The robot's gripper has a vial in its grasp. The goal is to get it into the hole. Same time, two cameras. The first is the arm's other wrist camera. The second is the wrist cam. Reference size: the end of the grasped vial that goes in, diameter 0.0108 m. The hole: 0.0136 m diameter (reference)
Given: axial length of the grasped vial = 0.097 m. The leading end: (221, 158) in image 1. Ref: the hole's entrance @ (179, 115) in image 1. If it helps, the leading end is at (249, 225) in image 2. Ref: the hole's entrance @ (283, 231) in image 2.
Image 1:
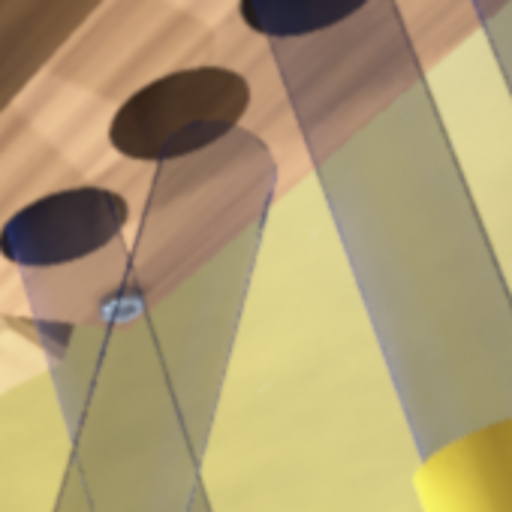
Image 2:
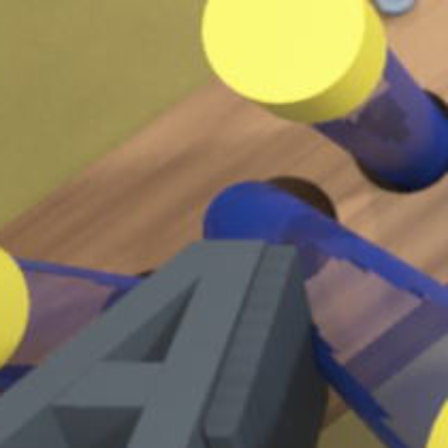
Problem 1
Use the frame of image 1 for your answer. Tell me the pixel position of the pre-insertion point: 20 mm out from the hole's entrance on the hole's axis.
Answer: (243, 303)

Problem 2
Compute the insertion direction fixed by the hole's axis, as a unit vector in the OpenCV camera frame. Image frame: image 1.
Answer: [-0.27, -0.92, 0.29]

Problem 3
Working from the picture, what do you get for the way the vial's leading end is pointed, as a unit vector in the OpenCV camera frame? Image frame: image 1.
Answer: [0.25, -0.88, 0.40]

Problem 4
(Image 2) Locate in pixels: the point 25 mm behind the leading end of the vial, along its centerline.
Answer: (294, 261)

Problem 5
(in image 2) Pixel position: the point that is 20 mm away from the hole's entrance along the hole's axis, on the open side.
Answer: (229, 212)

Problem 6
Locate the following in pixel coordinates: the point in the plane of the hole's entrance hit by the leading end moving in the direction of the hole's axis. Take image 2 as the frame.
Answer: (264, 230)

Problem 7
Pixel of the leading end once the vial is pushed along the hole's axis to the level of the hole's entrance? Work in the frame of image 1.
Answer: (203, 107)

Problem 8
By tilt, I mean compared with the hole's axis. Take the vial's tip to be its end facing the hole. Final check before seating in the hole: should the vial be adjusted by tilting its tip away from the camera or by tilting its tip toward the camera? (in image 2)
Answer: It should be adjusted by tilting its tip 31° toward the camera.

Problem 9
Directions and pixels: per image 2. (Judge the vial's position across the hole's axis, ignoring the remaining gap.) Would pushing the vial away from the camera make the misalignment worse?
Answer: Yes

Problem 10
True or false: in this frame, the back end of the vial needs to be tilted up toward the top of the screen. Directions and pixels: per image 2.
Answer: True

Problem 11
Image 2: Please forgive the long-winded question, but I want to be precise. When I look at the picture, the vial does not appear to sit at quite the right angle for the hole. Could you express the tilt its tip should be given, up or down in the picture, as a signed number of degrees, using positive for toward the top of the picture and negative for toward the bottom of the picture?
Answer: -4°
